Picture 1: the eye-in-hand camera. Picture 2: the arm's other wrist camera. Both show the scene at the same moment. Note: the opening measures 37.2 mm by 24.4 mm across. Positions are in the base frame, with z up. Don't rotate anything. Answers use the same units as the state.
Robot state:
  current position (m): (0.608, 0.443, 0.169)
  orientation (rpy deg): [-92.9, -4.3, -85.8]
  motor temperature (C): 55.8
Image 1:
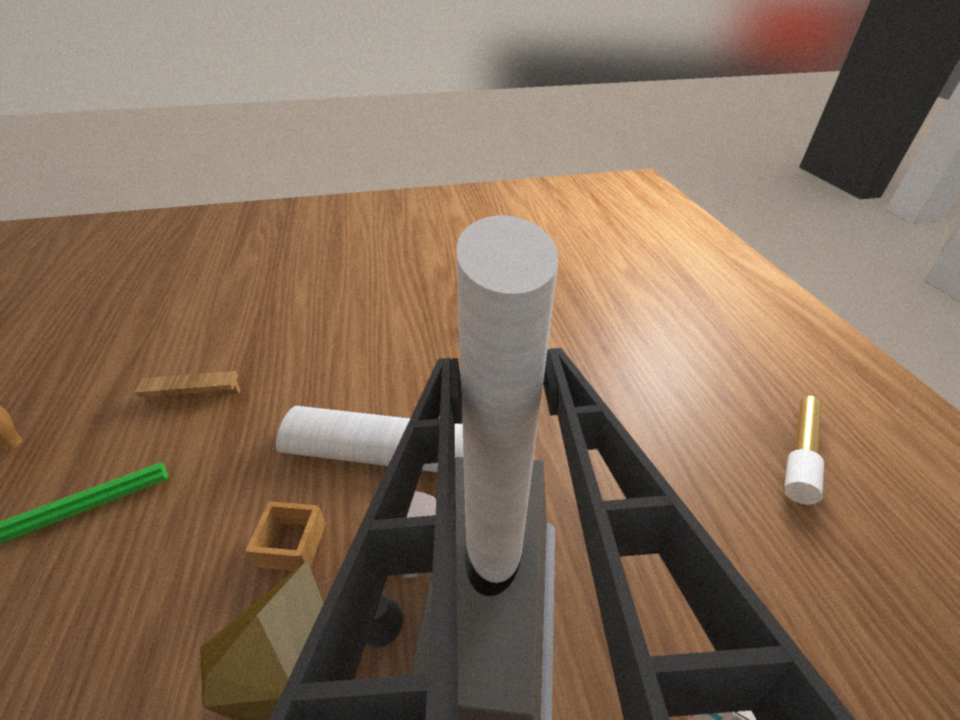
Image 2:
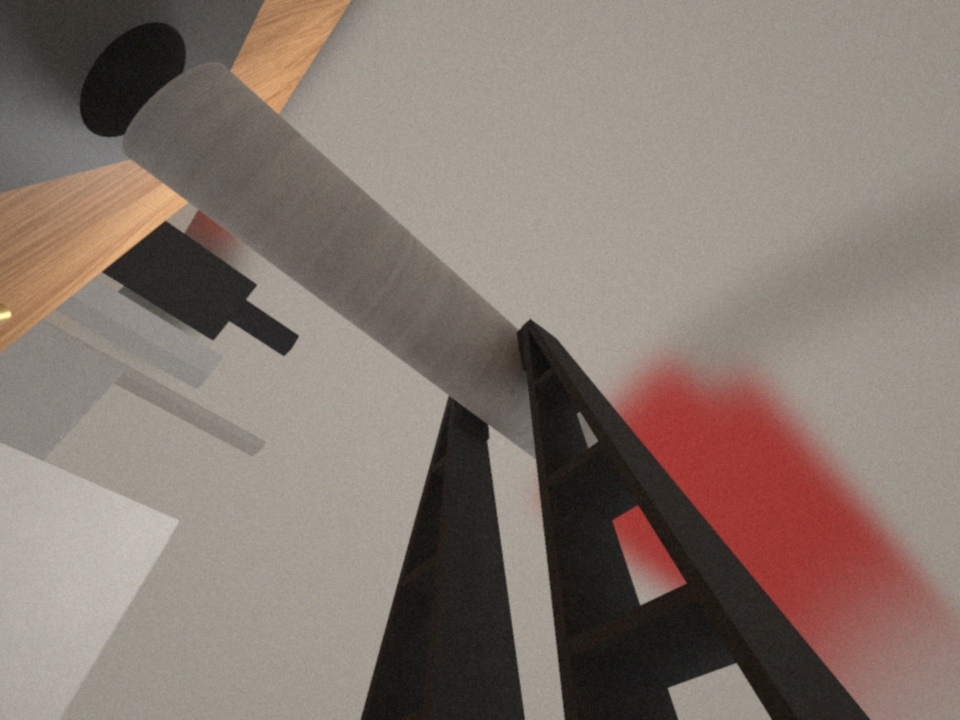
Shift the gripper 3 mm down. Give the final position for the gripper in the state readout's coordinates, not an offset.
(0.608, 0.443, 0.166)
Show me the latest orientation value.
[-92.9, -4.3, -85.8]
